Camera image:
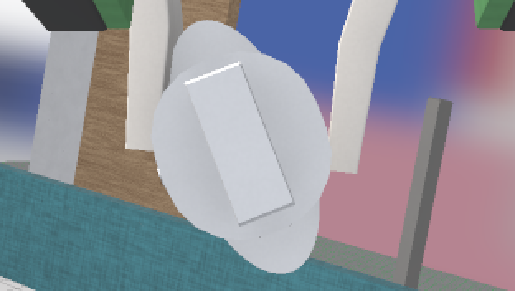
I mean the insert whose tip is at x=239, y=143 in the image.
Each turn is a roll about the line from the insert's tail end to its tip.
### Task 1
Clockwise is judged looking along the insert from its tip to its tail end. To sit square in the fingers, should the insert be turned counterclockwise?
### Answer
No
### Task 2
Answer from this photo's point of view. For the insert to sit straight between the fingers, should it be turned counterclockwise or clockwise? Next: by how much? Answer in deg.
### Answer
Clockwise, 27 degrees
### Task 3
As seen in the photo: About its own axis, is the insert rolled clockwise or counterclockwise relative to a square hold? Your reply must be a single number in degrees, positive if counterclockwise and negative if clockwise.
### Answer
27
